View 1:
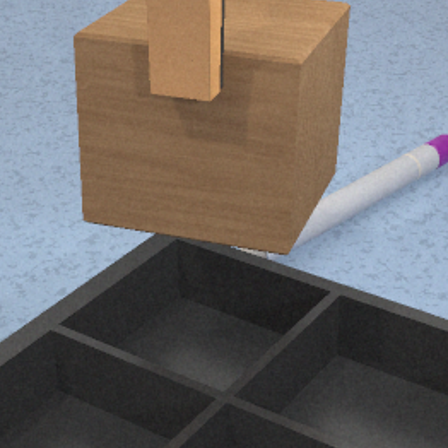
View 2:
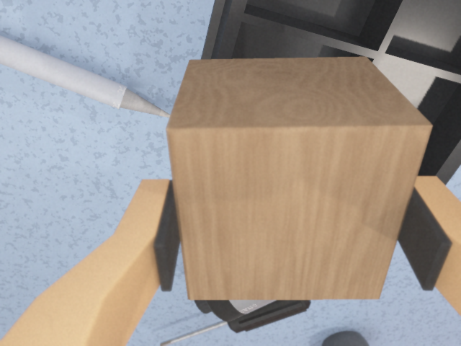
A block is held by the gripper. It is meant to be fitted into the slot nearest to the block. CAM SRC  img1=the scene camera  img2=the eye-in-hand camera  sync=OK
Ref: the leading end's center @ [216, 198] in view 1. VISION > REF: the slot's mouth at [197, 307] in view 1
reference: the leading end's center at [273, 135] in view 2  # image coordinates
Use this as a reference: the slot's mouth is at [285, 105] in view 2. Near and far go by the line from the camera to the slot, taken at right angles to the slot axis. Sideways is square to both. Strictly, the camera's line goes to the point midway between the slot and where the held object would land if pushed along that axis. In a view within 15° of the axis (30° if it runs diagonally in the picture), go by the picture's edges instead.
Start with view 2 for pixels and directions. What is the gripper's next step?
Tilt the block's back end 4° right and 3° away from the camera, pivoting on its leading end. Twist it 17° clockwise, as seen from its back end. Move the block 8.7 mm right and 7.0 mm away from the camera. Then slide it straight in.
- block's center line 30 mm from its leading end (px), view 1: [218, 97]
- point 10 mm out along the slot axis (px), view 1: [196, 279]
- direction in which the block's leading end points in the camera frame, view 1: [-0.04, 0.84, 0.54]
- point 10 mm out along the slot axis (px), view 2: [289, 115]
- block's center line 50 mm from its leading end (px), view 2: [289, 224]
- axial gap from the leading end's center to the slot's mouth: 31.9 mm
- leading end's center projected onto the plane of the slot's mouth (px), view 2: [261, 100]
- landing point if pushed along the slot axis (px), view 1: [218, 290]

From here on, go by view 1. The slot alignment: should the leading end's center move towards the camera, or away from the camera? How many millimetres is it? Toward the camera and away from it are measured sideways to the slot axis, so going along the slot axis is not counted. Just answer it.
towards, 9.1 mm

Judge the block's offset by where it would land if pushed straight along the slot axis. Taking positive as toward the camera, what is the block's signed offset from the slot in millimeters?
-9.1 mm
